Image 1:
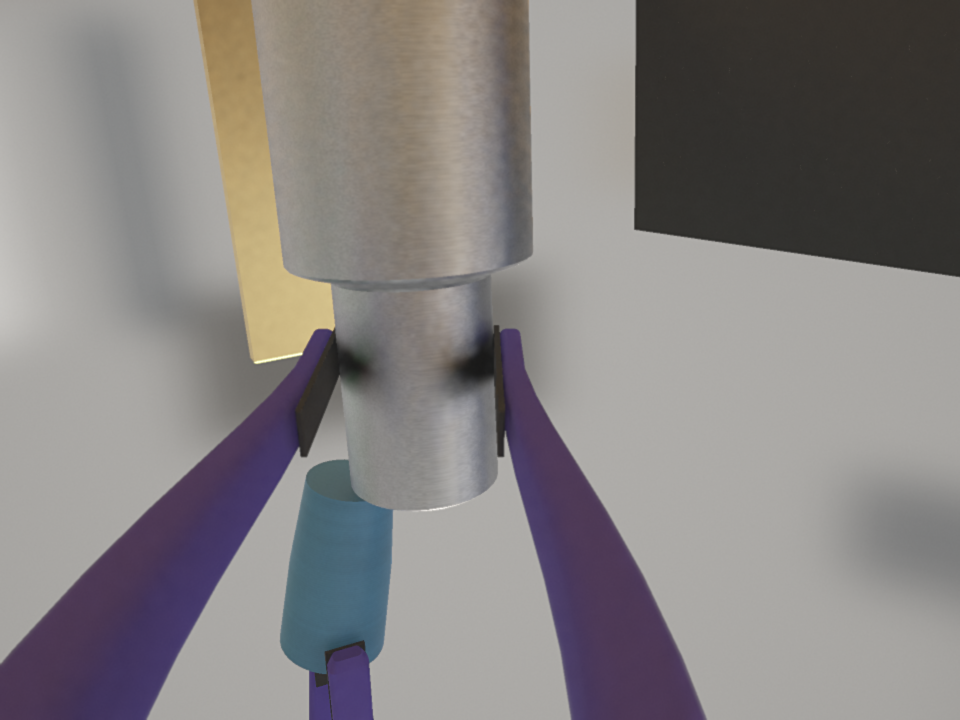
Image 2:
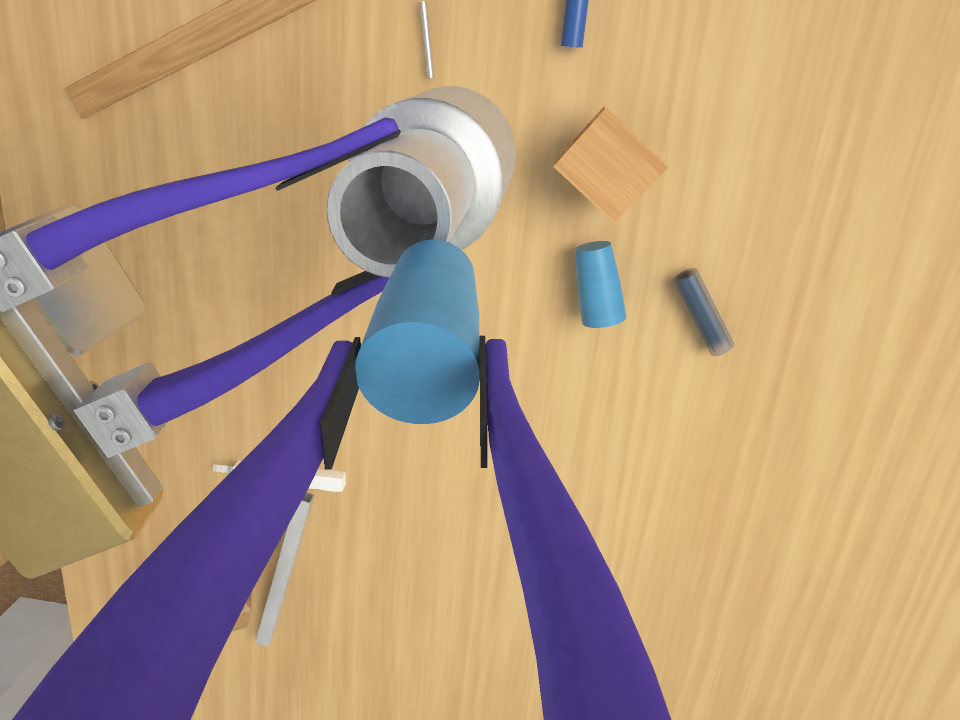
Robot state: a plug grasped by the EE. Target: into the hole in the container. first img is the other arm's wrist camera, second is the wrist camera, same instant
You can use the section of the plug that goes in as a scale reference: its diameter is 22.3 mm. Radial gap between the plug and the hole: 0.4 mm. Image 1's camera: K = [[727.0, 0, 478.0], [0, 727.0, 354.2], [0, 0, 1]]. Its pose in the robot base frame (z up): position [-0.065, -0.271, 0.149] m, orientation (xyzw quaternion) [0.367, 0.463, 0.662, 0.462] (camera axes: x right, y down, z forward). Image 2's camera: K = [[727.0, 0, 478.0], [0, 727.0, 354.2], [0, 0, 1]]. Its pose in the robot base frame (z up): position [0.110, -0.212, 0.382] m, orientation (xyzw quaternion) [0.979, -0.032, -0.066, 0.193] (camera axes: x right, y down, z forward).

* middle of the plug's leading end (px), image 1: (350, 479)
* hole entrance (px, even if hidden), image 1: (425, 475)
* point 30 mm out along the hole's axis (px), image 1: (433, 600)
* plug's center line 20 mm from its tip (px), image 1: (341, 560)
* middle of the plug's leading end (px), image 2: (435, 275)
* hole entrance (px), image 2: (388, 216)
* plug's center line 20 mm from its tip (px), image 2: (427, 319)
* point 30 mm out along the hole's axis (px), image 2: (353, 251)
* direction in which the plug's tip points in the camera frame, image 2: [0.03, -0.55, 0.83]
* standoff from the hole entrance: 2.9 mm
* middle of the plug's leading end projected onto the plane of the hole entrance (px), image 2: (437, 272)
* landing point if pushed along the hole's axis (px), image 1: (349, 467)

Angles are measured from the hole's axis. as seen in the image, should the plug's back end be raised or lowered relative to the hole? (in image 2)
it should be raised.

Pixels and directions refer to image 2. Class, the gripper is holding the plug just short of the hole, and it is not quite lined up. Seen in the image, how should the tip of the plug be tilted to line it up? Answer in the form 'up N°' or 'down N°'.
down 10°

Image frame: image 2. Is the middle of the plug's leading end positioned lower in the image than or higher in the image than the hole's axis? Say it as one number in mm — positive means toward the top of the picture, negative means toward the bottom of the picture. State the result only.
-13.1

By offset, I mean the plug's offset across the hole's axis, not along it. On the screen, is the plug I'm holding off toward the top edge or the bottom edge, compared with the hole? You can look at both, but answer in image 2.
bottom

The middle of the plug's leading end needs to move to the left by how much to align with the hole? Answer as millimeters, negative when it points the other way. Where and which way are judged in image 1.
-15.4

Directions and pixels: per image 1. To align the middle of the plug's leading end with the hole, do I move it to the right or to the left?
right
